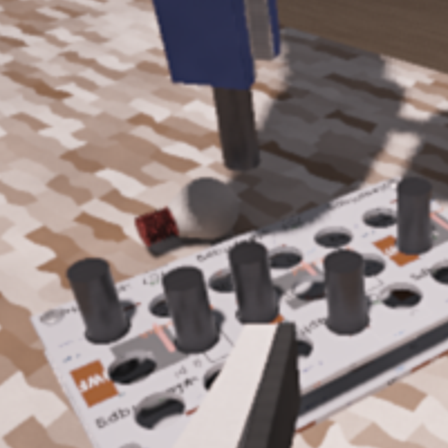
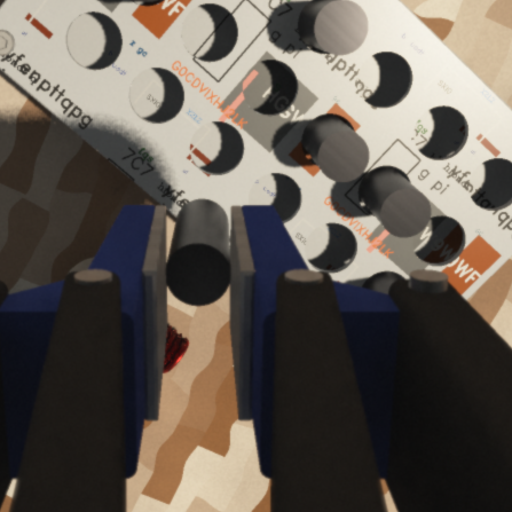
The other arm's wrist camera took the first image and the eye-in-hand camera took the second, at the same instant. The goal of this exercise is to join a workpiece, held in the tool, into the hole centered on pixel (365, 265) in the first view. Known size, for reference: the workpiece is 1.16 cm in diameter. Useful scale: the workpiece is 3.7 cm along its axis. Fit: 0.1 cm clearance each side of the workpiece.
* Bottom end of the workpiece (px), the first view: [241, 162]
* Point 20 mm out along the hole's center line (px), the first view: [362, 213]
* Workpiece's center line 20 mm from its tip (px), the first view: [233, 102]
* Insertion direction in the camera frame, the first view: [0.01, 0.78, 0.63]
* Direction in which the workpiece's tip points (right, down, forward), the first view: [-0.01, 0.79, 0.61]
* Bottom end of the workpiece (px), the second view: [202, 224]
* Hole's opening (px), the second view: [209, 33]
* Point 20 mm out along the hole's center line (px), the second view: [211, 36]
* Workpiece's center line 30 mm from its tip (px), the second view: [198, 263]
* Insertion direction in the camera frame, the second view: [0.00, -0.30, 0.95]
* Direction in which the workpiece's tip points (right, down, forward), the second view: [0.02, -0.28, 0.96]
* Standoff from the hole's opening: 3.25 cm
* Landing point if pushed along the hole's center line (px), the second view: [201, 192]
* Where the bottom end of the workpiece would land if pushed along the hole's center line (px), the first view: [255, 247]
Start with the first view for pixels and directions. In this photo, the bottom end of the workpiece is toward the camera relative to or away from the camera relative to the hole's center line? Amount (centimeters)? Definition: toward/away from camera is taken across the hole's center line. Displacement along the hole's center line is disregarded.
Away, 1.63 cm
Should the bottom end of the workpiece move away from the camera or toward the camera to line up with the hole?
Toward
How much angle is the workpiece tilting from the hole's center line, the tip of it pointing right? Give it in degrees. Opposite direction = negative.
-1
